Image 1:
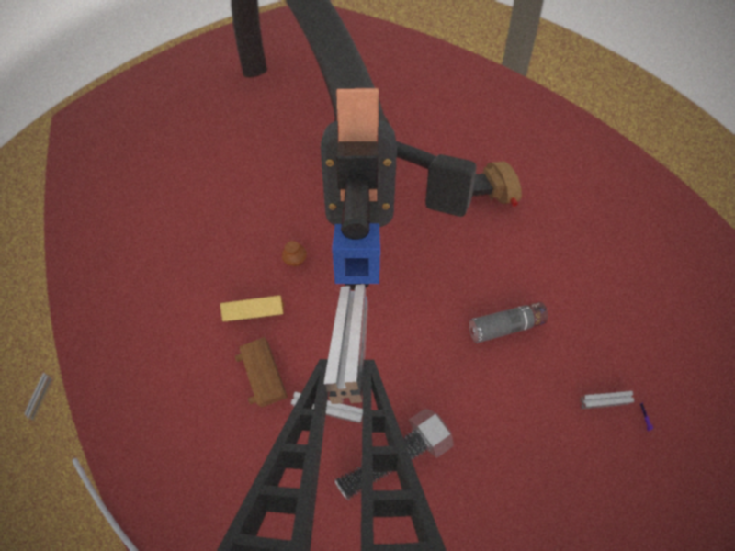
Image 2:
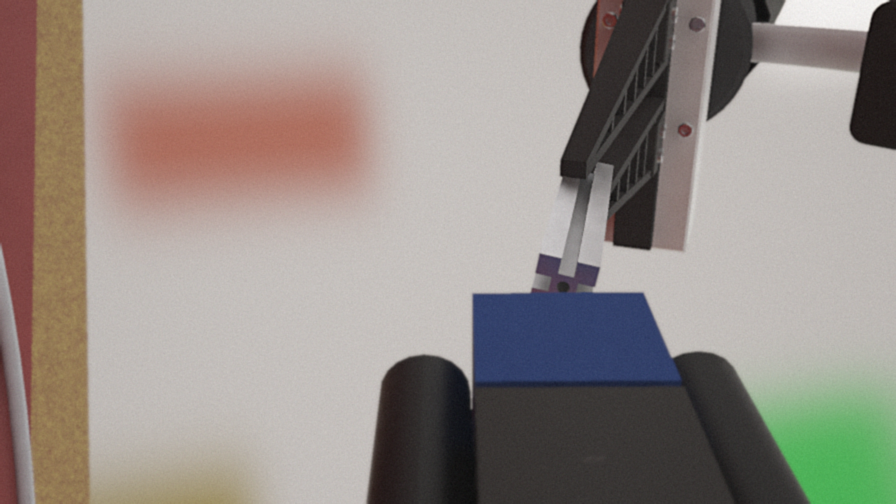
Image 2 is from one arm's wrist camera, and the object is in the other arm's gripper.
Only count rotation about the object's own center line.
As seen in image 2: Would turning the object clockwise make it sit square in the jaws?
no
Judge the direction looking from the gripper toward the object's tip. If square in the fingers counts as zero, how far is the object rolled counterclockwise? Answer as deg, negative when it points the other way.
9.5
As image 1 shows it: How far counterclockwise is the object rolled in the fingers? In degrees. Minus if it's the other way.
9.5
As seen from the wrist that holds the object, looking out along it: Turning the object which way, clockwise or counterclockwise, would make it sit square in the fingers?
clockwise
